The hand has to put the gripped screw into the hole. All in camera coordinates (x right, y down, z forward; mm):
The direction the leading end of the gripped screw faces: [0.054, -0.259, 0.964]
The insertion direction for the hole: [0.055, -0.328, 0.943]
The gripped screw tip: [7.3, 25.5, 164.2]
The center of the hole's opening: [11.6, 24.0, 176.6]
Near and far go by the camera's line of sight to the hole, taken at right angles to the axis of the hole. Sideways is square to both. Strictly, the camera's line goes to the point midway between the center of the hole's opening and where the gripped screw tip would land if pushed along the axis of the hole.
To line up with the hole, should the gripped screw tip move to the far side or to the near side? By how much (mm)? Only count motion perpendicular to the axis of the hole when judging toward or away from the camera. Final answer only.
2.7 mm to the far side
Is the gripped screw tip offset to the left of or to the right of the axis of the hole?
left
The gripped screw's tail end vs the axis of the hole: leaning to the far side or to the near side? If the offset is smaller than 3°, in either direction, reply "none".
near side
